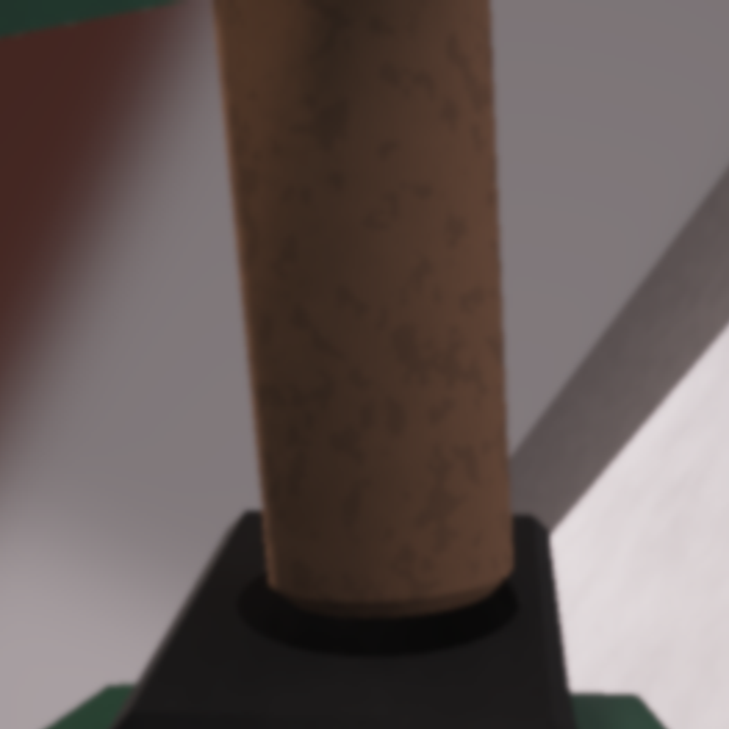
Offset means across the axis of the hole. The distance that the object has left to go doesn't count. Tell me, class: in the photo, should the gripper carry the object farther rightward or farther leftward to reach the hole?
It should carry it farther leftward.
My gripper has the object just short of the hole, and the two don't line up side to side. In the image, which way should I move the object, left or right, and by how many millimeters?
Left, 1 mm
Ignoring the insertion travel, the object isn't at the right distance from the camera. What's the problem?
It's too close to the camera.
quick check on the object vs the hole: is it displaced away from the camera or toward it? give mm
toward the camera, 2 mm
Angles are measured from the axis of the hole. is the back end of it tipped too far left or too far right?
left
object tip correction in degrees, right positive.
-2.9
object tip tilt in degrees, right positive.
2.9
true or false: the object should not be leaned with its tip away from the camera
false
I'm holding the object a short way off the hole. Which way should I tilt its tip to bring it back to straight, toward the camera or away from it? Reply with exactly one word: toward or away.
away
